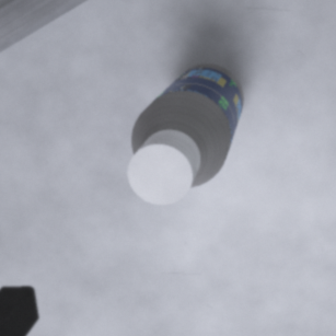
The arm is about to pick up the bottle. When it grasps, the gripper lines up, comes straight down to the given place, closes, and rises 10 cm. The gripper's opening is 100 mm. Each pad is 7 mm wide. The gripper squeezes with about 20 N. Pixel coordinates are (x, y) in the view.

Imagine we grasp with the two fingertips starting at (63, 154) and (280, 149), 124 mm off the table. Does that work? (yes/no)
yes
